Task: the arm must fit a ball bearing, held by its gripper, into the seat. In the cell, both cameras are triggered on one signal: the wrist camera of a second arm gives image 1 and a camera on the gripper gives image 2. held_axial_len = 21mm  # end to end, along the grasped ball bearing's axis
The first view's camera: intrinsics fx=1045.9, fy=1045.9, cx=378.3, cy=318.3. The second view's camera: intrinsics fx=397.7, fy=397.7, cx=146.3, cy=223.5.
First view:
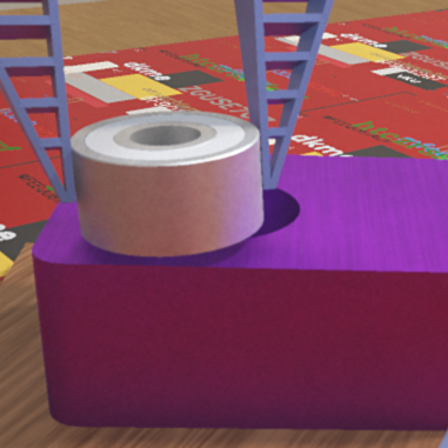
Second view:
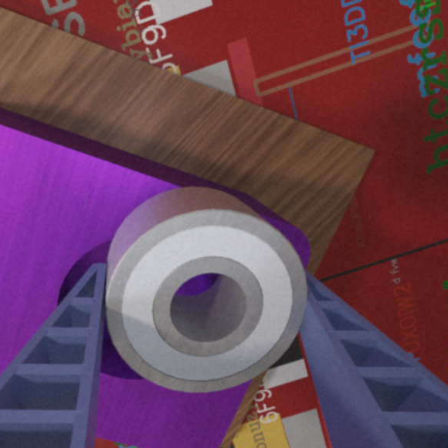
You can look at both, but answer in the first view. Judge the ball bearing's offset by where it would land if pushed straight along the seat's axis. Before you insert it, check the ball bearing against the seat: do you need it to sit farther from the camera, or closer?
Farther

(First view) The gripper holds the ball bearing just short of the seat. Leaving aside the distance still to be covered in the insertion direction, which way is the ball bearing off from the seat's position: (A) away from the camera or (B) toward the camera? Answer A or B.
B

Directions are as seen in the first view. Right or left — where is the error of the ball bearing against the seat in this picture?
Left

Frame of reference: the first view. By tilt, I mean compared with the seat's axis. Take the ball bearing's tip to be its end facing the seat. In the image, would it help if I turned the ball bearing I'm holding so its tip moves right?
No
